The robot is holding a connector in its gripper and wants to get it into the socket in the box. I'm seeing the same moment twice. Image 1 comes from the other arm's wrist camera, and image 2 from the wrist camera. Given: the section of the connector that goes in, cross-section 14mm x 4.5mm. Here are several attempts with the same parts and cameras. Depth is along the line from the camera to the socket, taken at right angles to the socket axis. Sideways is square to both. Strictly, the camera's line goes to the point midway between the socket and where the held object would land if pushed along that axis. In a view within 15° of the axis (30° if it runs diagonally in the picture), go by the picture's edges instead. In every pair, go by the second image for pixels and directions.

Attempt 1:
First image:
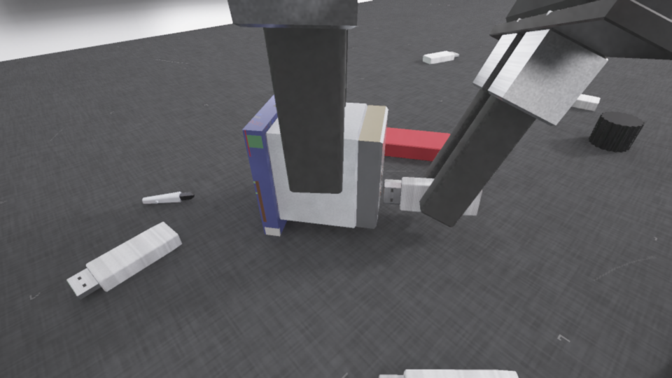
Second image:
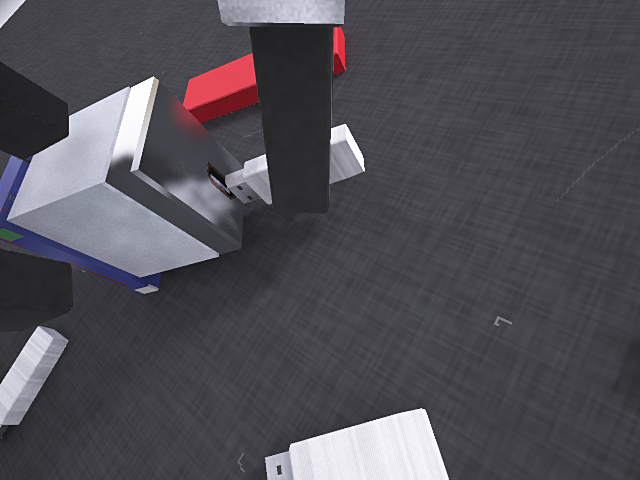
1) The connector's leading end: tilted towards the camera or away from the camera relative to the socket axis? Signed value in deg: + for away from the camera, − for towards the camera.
1.8

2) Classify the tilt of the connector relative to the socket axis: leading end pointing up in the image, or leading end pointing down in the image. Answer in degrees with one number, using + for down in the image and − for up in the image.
1.5

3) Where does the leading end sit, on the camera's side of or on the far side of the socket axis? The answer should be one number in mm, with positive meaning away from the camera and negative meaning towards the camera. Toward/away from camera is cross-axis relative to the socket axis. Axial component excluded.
4

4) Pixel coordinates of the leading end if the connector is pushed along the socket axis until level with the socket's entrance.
(231, 193)

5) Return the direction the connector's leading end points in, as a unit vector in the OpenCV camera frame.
[-0.90, 0.25, 0.36]

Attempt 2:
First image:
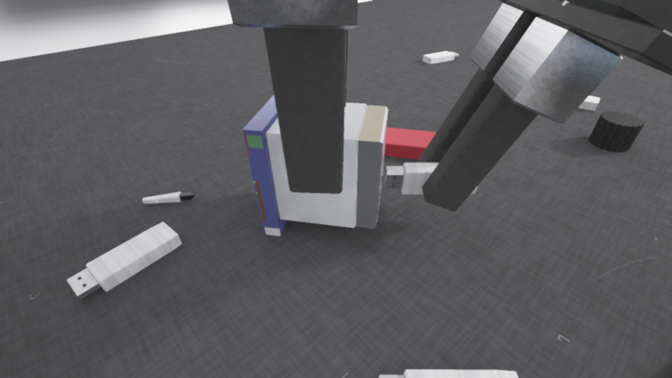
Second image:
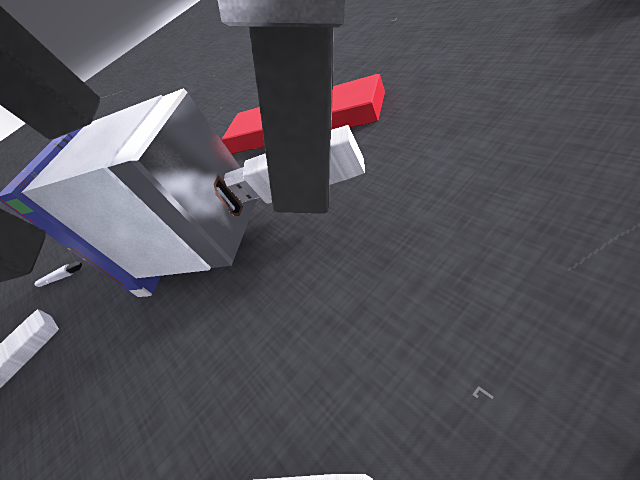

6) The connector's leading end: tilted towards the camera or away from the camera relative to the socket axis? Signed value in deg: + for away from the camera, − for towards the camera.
-5.8

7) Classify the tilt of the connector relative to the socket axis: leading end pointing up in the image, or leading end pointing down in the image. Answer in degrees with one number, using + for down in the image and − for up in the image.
5.4

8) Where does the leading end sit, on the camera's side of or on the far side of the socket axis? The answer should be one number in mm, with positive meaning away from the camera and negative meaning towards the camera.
3

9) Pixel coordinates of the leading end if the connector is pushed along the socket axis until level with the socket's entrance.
(230, 191)

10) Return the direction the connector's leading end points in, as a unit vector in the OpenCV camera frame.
[-0.92, 0.23, 0.33]

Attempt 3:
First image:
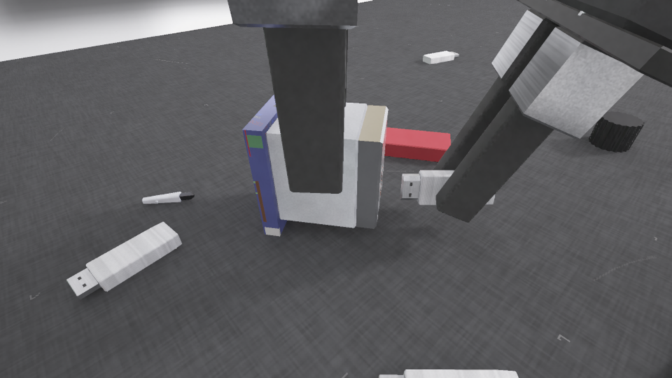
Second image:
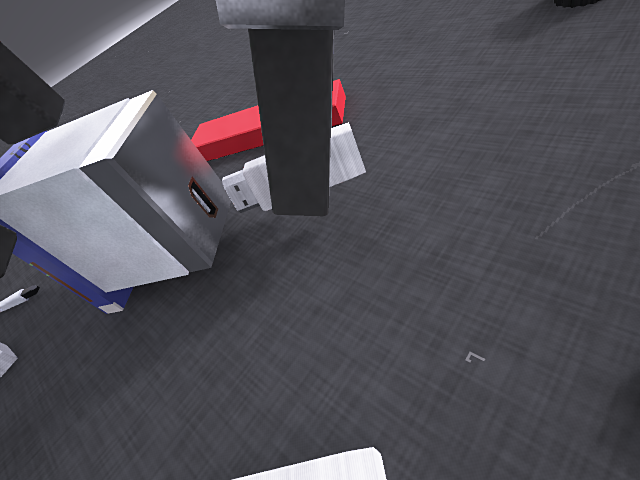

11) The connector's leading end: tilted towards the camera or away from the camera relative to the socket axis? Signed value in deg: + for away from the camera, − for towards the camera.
-8.9

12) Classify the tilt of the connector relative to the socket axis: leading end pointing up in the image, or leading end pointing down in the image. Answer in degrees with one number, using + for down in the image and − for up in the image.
5.3

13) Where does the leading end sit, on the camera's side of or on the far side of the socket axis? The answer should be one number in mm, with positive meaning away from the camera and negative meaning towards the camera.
1

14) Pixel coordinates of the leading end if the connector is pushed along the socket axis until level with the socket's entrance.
(205, 204)

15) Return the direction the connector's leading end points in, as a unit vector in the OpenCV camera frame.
[-0.93, 0.33, 0.17]

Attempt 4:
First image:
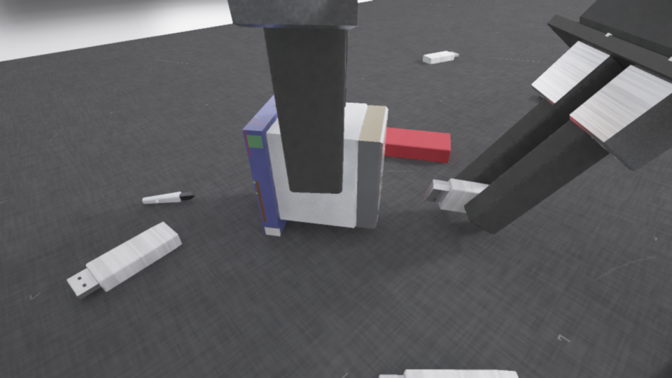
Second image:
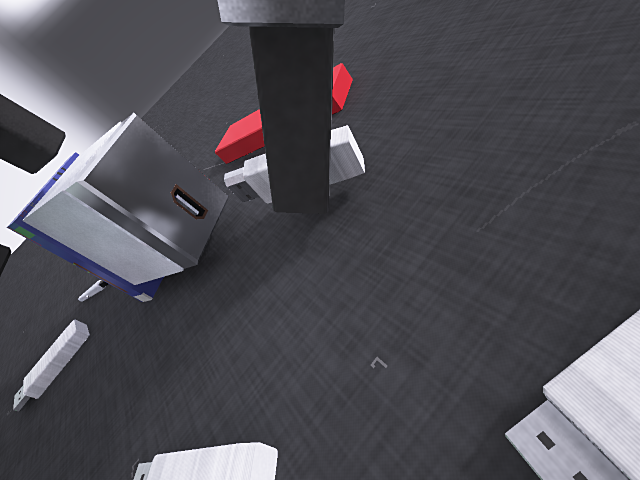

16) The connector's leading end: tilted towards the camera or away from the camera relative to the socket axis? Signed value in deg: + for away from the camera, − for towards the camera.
-14.7

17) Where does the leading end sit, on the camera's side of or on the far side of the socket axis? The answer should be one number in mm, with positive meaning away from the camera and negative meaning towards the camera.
2

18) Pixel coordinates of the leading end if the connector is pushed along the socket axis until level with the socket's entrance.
(195, 208)

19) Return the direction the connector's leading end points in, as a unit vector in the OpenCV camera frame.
[-0.92, 0.23, 0.33]
